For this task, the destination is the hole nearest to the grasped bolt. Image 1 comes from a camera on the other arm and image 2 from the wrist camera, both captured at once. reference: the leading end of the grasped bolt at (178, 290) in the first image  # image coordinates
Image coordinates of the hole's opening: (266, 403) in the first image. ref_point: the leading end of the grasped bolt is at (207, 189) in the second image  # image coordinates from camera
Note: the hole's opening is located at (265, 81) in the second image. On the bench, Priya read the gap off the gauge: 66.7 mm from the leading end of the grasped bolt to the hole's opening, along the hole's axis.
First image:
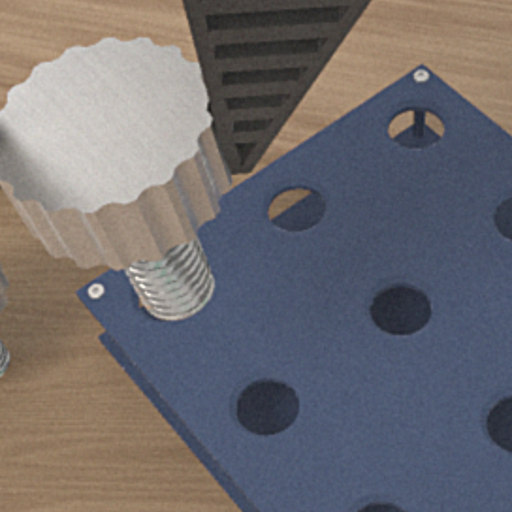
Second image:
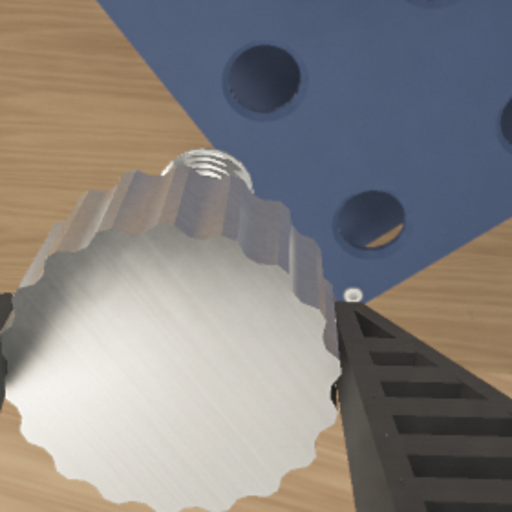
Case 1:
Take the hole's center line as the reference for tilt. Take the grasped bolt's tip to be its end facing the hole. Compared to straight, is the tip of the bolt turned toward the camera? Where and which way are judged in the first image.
Yes
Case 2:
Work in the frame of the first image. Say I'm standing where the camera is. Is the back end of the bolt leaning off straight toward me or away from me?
Away
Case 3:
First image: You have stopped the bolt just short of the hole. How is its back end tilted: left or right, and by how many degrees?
Left, 4°
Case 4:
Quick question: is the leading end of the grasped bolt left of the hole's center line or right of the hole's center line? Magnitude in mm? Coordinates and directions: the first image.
15.3 mm left
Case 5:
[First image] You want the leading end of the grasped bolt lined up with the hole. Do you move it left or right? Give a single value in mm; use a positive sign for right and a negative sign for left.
15.3
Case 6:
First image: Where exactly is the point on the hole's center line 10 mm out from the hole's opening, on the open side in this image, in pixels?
(263, 388)
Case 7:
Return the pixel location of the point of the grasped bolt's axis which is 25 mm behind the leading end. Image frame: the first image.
(150, 229)
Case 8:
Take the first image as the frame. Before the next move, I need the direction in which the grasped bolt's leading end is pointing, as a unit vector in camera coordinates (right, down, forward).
[0.15, 0.45, 0.88]
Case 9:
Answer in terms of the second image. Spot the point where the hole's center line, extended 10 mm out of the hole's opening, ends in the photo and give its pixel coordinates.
(267, 93)
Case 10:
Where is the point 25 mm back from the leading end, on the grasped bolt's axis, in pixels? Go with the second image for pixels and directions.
(193, 250)
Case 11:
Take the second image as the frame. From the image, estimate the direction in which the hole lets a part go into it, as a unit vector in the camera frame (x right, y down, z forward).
[0.02, -0.34, 0.94]
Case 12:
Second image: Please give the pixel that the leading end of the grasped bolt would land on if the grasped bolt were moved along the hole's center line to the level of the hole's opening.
(210, 84)
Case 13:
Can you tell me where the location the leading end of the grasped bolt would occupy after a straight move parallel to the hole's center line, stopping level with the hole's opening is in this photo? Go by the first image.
(218, 409)
